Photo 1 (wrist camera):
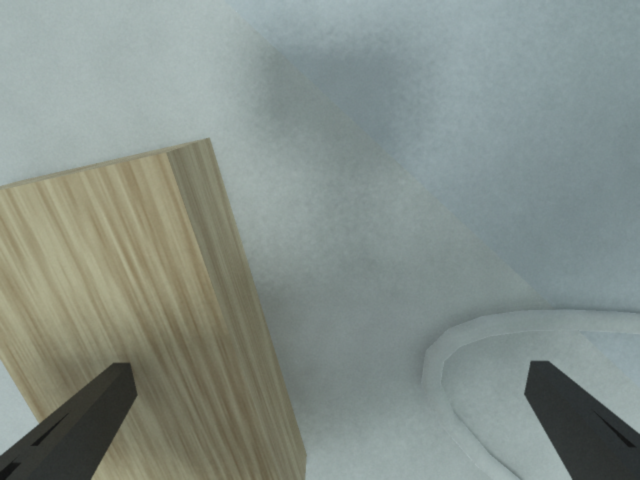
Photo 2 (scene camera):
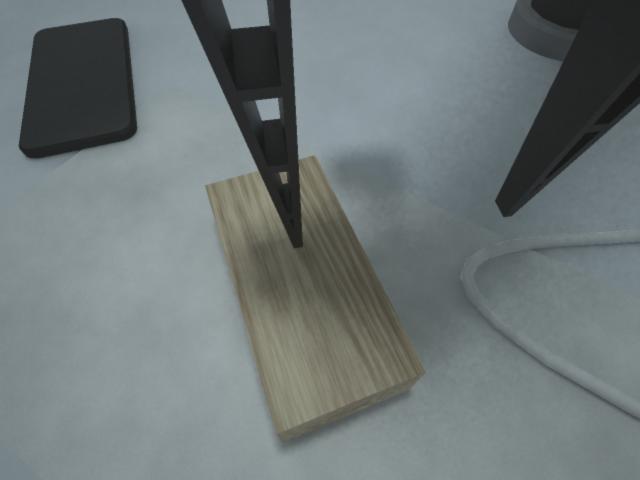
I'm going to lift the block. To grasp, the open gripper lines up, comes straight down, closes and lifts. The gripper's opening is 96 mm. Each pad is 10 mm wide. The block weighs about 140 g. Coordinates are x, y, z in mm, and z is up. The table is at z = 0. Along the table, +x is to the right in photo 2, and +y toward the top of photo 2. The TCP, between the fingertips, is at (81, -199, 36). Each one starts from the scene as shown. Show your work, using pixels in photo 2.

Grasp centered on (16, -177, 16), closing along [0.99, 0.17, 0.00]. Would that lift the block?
Open fingertips: (181, 223) and (358, 199)
Their height above the table: 16 mm
Way in: clear.
The fingers overlap it by 15 mm from their tips.
Width at the pads: 63 mm
Once gripped, the pads press on it about 10° from head-on.
Weight: about 140 g
Center of mass: (301, 280), 45 mm horizontally from the middle of where it's gripped
The pads can hold that.
Answer: Yes.

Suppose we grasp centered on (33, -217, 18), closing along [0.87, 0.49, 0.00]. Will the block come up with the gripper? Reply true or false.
Open fingertips: (206, 320) and (383, 233)
Their height above the table: 18 mm
Way in: clear.
The fingers overlap it by 13 mm from their tips.
Width at the pads: 62 mm
Once gripped, the pads press on it about 10° from head-on.
Weight: about 140 g
Center of mass: (301, 280), 2 mm horizontally from the middle of where it's gripped
The pads can hold that.
Answer: true
